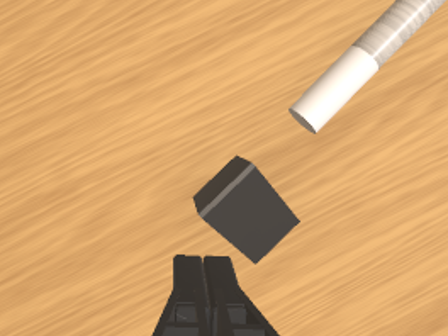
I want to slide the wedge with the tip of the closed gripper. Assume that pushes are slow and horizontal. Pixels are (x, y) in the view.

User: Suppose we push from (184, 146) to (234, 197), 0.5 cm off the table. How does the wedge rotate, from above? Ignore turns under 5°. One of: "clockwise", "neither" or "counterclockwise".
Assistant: neither
